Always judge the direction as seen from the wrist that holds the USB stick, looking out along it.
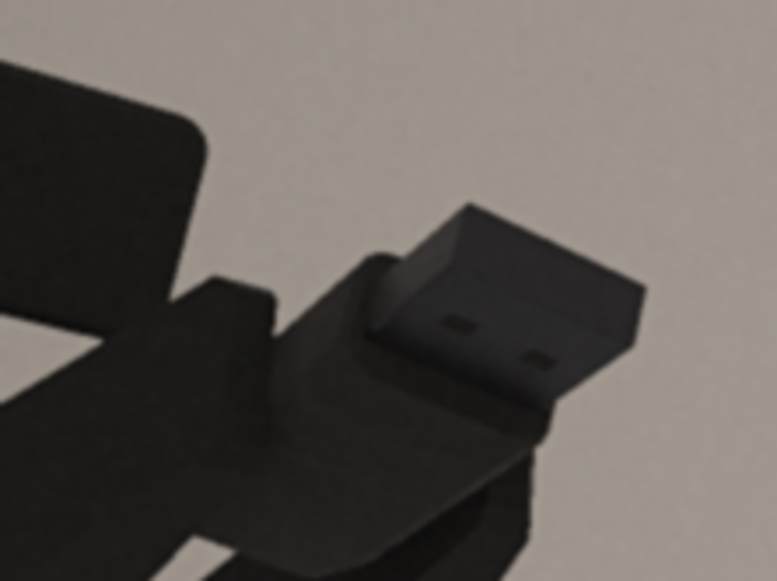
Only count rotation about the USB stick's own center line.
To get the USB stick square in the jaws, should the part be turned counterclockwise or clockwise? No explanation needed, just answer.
Clockwise
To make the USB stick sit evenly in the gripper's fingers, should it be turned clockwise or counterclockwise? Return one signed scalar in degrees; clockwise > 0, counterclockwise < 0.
8
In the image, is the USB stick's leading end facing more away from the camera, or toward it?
Toward
